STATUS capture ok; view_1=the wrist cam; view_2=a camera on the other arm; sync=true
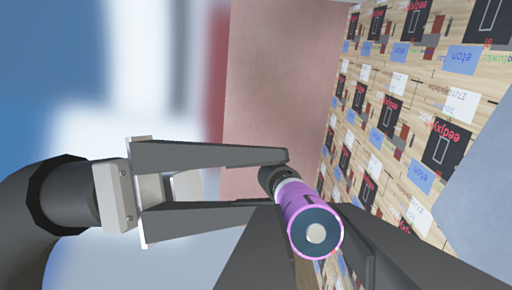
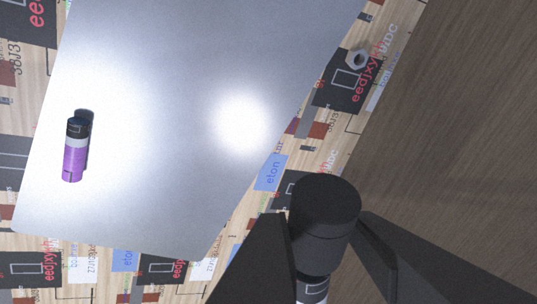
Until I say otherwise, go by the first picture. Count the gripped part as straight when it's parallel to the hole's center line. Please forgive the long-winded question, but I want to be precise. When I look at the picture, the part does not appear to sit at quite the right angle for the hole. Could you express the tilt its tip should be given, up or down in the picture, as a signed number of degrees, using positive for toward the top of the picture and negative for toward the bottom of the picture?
+2°
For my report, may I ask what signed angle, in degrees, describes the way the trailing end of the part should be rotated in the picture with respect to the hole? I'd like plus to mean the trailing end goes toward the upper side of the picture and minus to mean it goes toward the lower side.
-2°
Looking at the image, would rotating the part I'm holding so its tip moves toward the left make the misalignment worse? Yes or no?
No
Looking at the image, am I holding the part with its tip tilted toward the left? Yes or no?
No
